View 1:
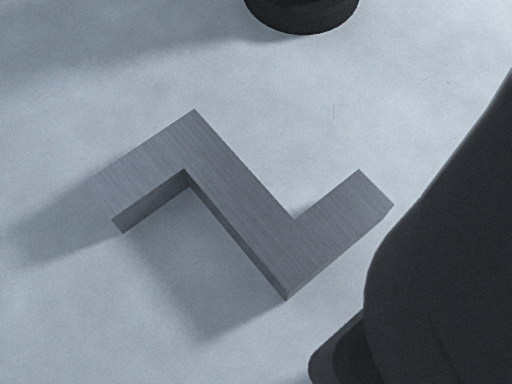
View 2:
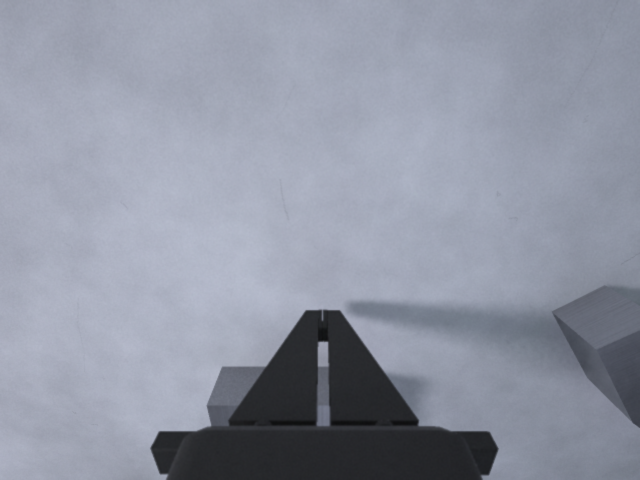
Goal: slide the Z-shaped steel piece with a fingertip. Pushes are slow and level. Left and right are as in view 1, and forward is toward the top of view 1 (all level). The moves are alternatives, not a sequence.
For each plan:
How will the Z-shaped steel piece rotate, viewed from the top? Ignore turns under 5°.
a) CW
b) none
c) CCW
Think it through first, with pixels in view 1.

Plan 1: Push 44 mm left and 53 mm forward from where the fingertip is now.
Center of mass: (238, 202)
Path: (367, 352) to (280, 252)
The line of the push goes through the center of mass.
That leaves almost no lever to turn it.
Answer: b

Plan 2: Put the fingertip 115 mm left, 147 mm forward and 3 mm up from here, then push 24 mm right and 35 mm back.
Center of mass: (238, 202)
Path: (165, 105) to (200, 155)
Looking along the push, its line passes 3 mm right of the center of mass.
That leaves almost no lever to turn it.
Answer: b

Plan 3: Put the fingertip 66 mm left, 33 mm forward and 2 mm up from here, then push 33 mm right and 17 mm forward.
Center of mass: (238, 202)
Path: (241, 287) to (300, 257)
Looking along the push, its line passes 45 mm right of the center of mass.
Pushing on the right turns it counterclockwise.
Answer: c

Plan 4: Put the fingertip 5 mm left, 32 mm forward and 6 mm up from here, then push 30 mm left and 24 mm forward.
Center of mass: (238, 202)
Path: (355, 289) to (297, 245)
The line of the push goes through the center of mass.
That leaves almost no lever to turn it.
Answer: b

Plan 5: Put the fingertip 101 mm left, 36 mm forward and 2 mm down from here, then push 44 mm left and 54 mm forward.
Center of mass: (238, 202)
Path: (176, 283) to (108, 192)
Looking along the push, its line passes 55 mm left of the center of mass.
Pushing on the left turns it clockwise.
Answer: a

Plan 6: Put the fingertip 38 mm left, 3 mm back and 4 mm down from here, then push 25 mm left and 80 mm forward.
Center of mass: (238, 202)
Path: (292, 359) to (245, 215)
Looking along the push, its line passes 2 mm right of the center of mass.
The fingertip meets that side 68° from head-on, so it slides along it, and the force ends up right of the center of mass.
That turns it counterclockwise.
Answer: c

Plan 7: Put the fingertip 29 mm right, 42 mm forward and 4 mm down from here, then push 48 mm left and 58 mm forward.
Center of mass: (238, 202)
Path: (410, 273) to (320, 178)
Looking along the push, its line passes 49 mm right of the center of mass.
Pushing on the right turns it counterclockwise.
Answer: c

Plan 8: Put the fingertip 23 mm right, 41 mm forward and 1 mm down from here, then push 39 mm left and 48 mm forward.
Center of mass: (238, 202)
Path: (400, 274) to (324, 193)
Looking along the push, its line passes 44 mm right of the center of mass.
Pushing on the right turns it counterclockwise.
Answer: c
